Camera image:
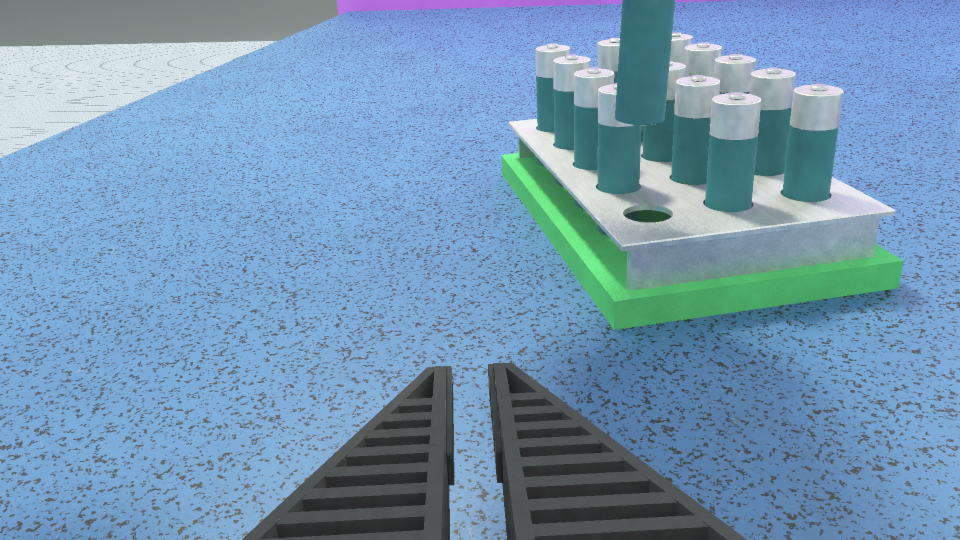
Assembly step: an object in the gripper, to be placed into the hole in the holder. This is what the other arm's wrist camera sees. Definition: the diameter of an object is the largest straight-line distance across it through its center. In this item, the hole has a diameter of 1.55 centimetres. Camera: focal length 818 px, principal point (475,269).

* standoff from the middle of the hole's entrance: 0.0319 m
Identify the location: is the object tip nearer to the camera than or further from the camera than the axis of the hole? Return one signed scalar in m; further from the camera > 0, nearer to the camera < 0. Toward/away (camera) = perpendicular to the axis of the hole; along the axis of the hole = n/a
-0.0067
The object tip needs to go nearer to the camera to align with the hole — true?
no
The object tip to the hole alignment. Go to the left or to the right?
right
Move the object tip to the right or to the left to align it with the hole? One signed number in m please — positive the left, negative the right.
-0.0035
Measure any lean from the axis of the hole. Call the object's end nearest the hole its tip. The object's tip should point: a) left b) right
b
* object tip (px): (639,119)
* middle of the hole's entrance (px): (647,213)
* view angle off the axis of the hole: 69 degrees
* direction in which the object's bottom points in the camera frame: [0.01, 0.91, 0.42]
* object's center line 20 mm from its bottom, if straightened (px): (641,50)
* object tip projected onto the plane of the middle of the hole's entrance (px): (636,221)
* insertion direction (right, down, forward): [0.06, 0.90, 0.42]
